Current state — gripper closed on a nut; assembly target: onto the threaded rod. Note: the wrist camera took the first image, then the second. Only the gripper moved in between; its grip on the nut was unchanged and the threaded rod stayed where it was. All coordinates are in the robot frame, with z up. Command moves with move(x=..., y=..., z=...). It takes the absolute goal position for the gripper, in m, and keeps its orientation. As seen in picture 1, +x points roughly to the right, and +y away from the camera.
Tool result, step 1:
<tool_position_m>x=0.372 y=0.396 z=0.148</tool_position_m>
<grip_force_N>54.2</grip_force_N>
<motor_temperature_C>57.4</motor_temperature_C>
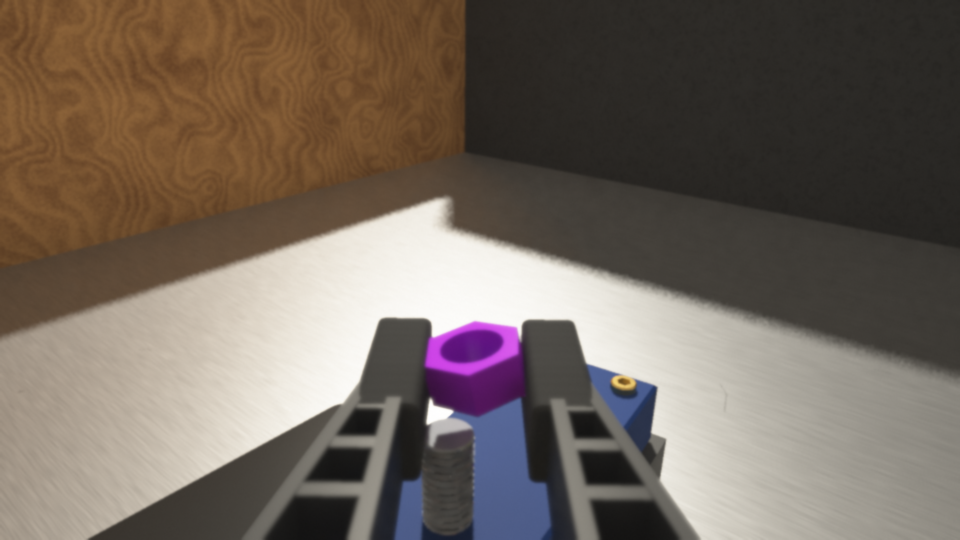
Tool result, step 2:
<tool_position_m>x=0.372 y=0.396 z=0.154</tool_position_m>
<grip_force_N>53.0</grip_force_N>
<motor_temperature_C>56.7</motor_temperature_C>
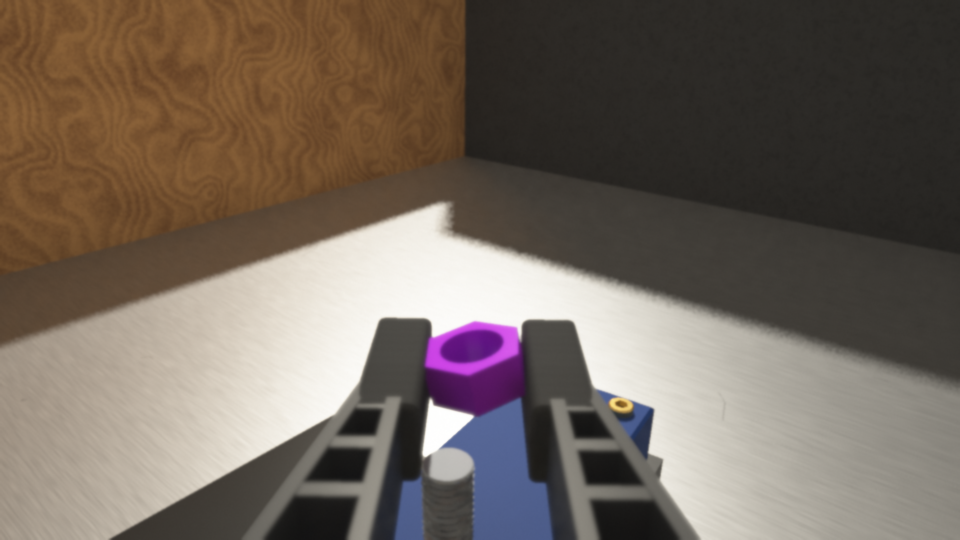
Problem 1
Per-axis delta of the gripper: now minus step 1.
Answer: x=0.000 y=0.000 z=0.006
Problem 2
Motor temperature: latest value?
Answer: 56.7 C
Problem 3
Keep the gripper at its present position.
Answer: move(x=0.372, y=0.396, z=0.154)
